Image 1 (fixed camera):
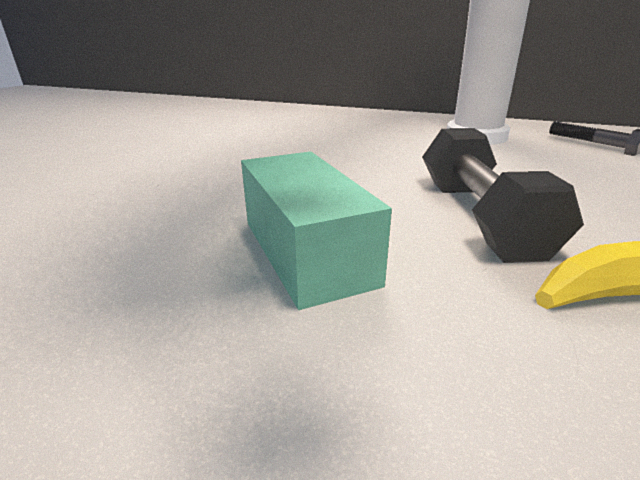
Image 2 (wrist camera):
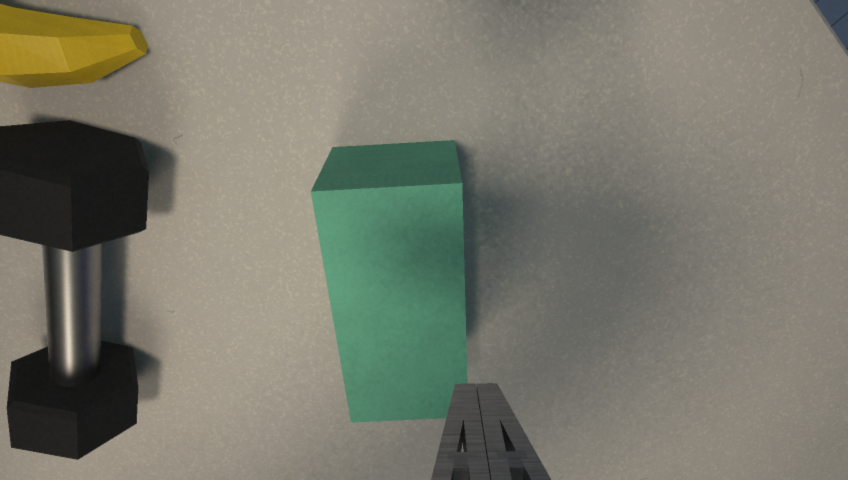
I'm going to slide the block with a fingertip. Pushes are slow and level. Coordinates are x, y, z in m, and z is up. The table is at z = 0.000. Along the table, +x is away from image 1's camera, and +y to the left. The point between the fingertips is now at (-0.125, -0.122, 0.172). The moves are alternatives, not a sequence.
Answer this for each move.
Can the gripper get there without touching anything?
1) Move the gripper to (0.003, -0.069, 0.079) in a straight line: Yes.
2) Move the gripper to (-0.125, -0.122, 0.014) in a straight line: No.
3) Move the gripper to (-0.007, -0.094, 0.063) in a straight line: Yes.
